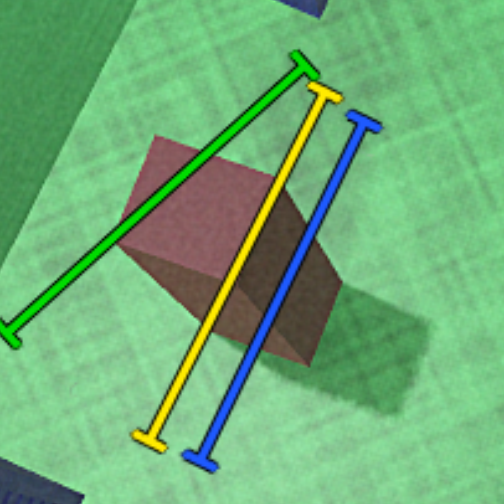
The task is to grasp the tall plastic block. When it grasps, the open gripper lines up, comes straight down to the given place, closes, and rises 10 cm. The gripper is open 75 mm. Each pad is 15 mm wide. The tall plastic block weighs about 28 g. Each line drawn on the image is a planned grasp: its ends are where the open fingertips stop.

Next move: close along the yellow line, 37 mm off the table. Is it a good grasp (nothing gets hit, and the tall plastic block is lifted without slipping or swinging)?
Yes.
